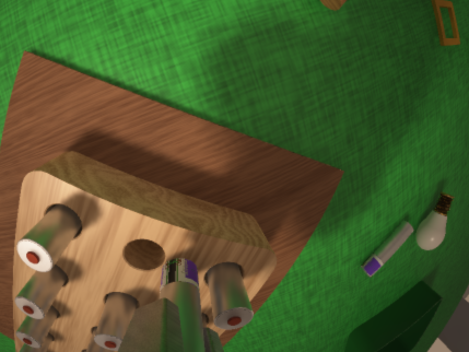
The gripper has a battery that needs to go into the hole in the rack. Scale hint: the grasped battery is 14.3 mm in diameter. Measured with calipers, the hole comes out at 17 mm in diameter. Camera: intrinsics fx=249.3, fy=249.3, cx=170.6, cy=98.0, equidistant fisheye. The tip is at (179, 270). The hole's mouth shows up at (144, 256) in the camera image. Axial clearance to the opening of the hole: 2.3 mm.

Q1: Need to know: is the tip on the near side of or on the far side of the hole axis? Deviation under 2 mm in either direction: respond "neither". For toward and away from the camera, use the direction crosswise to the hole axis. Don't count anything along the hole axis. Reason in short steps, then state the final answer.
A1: Tip at (179, 270), hole at (144, 256)
Gap along the axis ≈ 2.3 mm
Pushed straight in, it lands at (179, 266)
Its miss has a component of 7.5 px to the far side
Scale that way ≈ 1.75 px/mm
Offset = 7.5 / 1.75 = 4.3 mm
Answer: far side
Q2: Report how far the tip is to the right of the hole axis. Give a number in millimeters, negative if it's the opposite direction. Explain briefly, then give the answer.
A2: Tip at (179, 270), hole at (144, 256)
Gap along the axis ≈ 2.3 mm
Pushed straight in, it lands at (179, 266)
Its miss has a component of 36.5 px right
Scale that way ≈ 2.47 px/mm
Offset = 36.5 / 2.47 = 14.8 mm
Answer: 14.8
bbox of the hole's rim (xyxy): [123, 239, 165, 270]
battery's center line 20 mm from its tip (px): (179, 305)
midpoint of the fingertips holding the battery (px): (178, 323)
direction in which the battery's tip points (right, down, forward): [0.03, -0.05, 1.00]
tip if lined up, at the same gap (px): (143, 259)
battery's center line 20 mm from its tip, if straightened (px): (179, 305)
